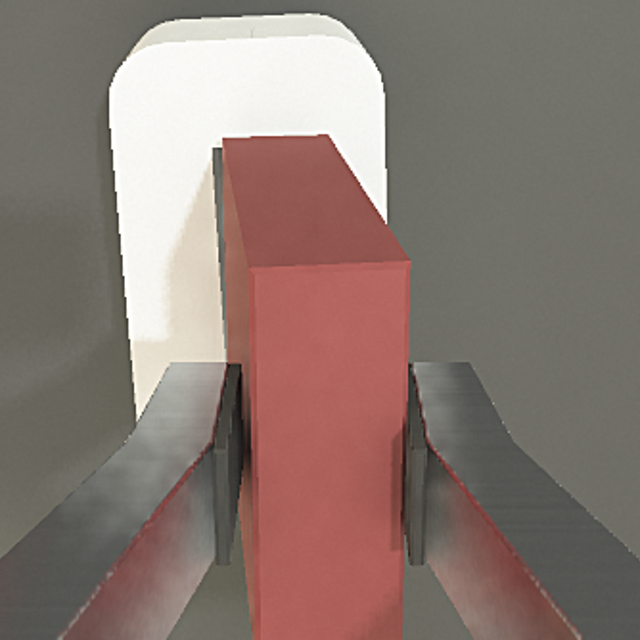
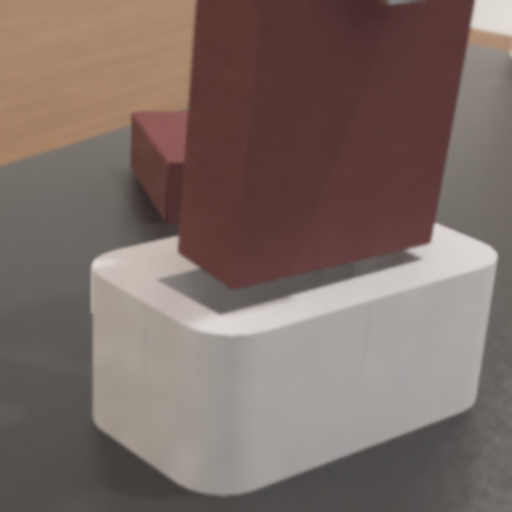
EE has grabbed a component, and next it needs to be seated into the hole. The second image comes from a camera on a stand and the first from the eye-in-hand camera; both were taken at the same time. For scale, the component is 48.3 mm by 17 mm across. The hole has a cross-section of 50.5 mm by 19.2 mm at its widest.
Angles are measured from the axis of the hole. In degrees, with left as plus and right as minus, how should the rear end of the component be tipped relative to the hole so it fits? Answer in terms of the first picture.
+4°
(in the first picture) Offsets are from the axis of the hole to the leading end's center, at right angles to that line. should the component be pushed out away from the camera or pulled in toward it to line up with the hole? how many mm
pushed out away from the camera, 3.3 mm
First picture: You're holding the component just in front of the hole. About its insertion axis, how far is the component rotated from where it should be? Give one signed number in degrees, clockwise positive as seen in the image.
+2°
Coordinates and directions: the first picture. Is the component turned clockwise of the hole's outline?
Yes.
